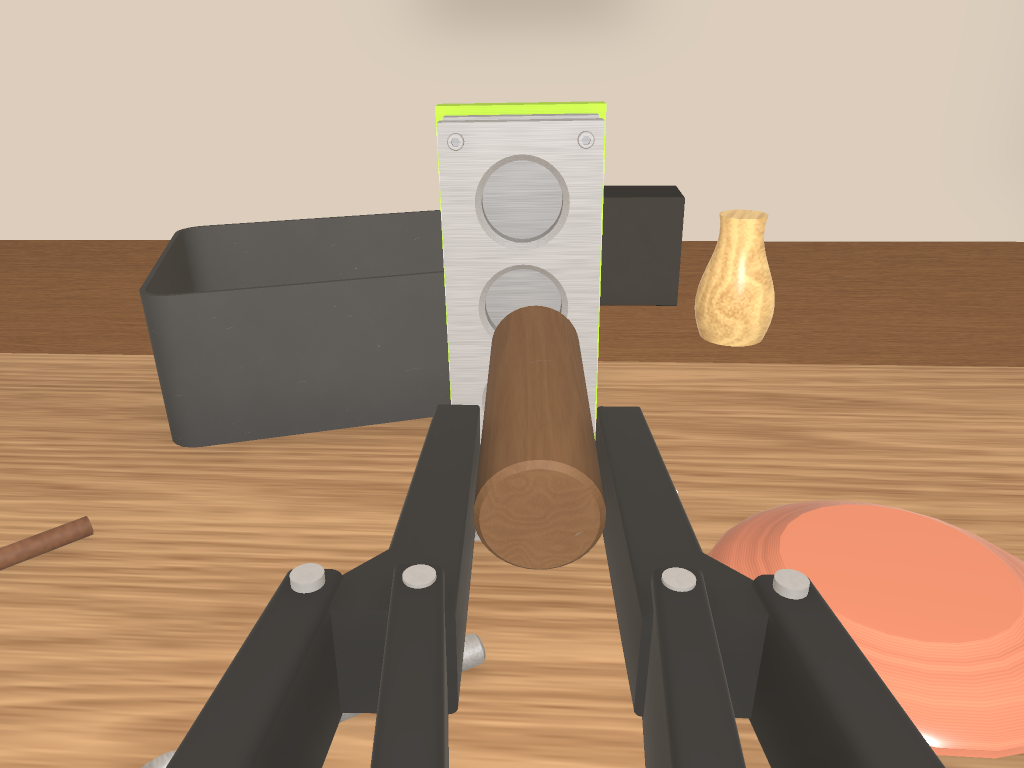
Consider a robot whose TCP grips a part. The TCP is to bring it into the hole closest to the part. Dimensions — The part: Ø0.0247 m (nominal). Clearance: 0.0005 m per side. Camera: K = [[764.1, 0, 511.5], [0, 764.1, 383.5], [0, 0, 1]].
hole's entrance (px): [523, 308]
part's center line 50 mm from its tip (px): [537, 432]
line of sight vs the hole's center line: 18°
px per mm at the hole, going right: 3.0
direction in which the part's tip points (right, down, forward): [0.02, -0.43, 0.90]
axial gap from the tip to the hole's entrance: 39.7 mm
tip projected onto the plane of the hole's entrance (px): [533, 302]

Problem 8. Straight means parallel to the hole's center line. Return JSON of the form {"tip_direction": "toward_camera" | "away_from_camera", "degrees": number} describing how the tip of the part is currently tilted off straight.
{"tip_direction": "toward_camera", "degrees": 2}

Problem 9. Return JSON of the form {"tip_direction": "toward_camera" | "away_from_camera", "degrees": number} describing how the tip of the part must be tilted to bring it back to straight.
{"tip_direction": "away_from_camera", "degrees": 2}

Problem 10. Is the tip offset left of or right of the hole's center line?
right

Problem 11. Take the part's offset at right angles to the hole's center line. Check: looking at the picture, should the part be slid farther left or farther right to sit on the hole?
Farther left

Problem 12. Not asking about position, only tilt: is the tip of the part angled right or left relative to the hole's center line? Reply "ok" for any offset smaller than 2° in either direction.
ok

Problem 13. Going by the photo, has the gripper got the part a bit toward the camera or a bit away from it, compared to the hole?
A bit toward the camera, 2.1 mm.
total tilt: 2°
